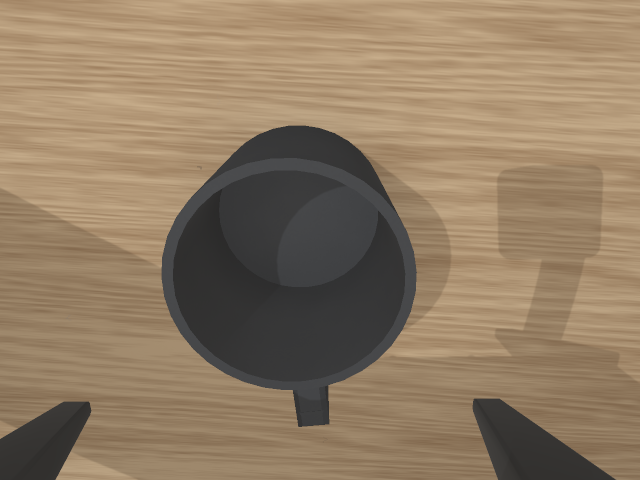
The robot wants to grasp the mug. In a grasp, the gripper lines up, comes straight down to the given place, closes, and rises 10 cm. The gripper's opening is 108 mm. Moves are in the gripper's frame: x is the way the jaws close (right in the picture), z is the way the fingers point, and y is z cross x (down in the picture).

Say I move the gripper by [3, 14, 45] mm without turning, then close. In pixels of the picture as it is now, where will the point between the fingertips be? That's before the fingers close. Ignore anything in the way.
[298, 355]

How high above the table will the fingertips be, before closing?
54 mm

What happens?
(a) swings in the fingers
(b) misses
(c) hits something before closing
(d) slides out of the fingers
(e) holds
e

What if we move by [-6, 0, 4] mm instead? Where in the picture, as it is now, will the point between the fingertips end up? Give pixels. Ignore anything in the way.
[261, 396]

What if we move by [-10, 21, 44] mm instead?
[266, 372]
